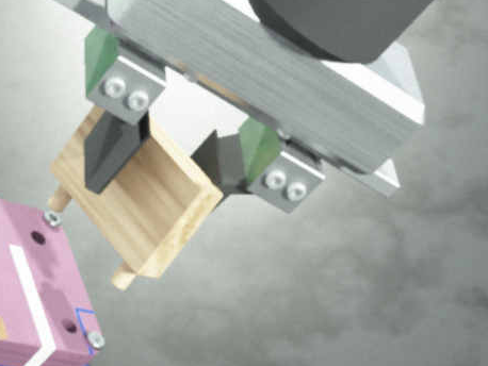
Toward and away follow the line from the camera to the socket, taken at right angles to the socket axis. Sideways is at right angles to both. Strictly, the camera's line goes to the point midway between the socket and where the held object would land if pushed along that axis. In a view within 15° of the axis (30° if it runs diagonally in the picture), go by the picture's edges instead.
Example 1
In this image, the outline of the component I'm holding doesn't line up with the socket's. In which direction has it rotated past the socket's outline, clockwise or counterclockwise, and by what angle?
Counterclockwise, 11°.

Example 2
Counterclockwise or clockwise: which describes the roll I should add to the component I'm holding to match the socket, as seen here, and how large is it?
Clockwise, 11°.

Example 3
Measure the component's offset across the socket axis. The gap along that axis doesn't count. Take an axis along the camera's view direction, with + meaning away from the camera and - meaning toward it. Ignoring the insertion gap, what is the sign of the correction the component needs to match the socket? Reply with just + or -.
+

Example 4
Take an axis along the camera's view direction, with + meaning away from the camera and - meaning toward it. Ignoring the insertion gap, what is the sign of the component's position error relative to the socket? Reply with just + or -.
-

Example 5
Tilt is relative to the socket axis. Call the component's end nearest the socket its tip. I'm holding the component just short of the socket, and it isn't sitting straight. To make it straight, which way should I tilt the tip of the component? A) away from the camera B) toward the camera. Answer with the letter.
A

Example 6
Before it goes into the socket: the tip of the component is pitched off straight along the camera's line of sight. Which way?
Toward the lens

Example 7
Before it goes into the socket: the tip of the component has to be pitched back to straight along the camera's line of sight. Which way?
Away from the lens

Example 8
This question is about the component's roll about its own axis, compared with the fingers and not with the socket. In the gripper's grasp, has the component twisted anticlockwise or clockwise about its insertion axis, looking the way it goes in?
Anticlockwise

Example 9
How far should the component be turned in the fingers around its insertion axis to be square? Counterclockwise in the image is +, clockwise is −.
-31°

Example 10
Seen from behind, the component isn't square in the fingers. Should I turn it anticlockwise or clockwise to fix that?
clockwise
